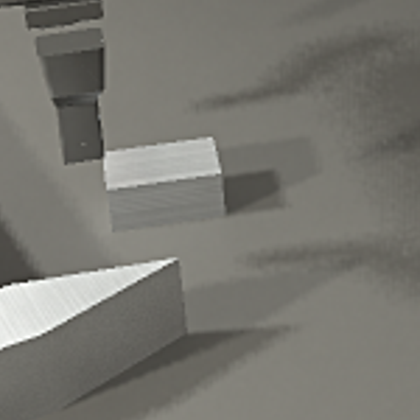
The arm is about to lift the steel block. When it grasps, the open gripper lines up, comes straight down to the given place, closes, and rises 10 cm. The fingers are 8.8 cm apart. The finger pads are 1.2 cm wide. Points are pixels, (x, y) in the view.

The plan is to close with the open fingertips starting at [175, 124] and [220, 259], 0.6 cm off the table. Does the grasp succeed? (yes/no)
yes
